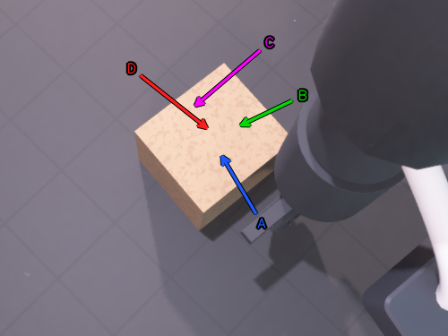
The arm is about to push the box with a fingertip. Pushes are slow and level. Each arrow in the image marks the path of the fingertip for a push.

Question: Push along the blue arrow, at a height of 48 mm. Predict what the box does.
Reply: It slides along with almost no turn.
